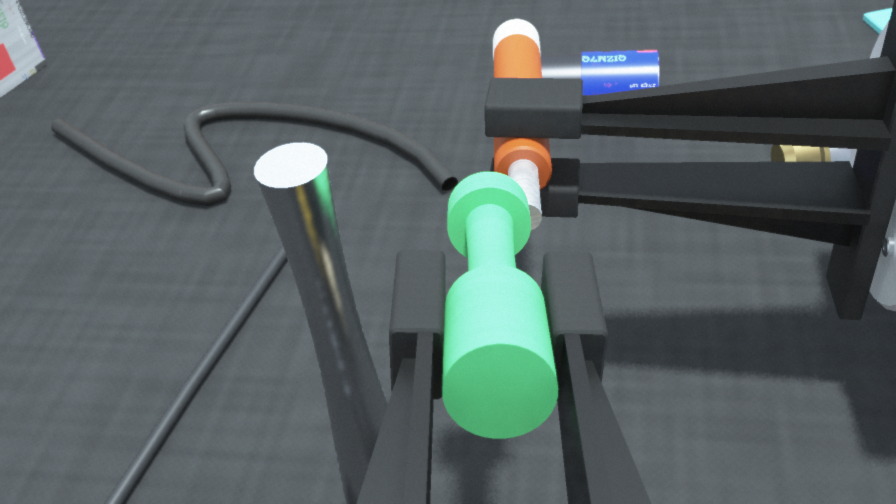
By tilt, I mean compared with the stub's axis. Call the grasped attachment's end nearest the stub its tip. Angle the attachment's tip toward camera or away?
toward
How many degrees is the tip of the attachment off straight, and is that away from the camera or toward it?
8°, away from the camera
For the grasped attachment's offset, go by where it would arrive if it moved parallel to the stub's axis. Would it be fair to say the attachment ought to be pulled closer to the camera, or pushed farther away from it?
pushed
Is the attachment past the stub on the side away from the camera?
No
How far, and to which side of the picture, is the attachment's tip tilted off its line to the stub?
2° to the left
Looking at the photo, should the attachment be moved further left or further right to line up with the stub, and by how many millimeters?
Further right, 8 mm
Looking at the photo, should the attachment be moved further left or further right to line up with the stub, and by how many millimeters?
Further right, 8 mm
